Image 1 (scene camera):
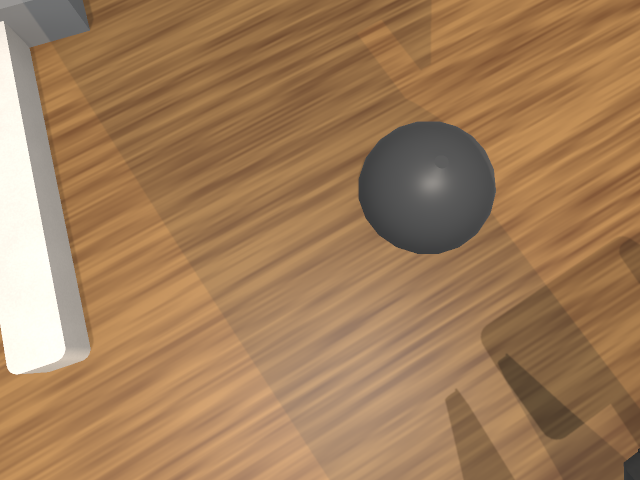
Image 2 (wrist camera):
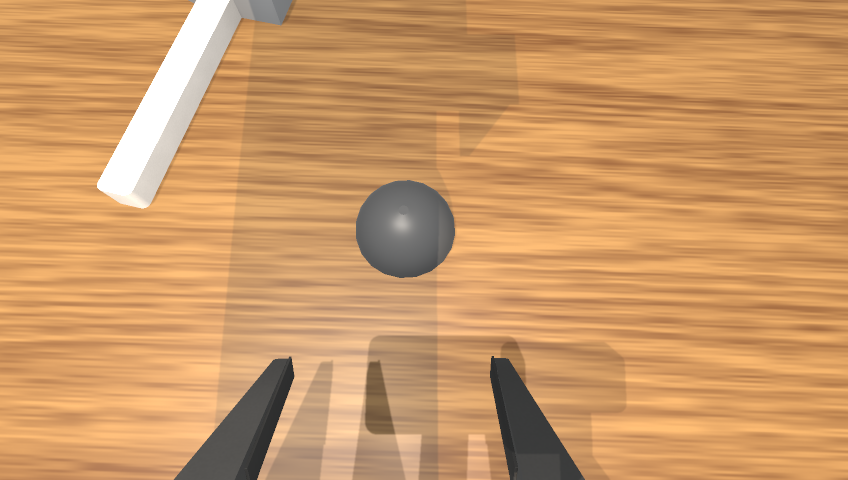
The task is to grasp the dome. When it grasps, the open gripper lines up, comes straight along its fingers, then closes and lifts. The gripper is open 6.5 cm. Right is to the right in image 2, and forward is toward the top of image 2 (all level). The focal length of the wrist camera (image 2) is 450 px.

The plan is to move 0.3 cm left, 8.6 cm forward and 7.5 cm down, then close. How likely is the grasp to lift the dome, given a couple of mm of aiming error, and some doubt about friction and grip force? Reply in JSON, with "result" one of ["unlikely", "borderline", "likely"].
{"result": "likely"}

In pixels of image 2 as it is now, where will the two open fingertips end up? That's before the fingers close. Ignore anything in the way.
(340, 215) and (458, 215)

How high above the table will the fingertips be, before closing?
1.3 cm

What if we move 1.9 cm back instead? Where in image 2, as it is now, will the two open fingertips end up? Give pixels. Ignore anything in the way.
(287, 429) and (493, 428)

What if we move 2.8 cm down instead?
(312, 371) and (480, 371)
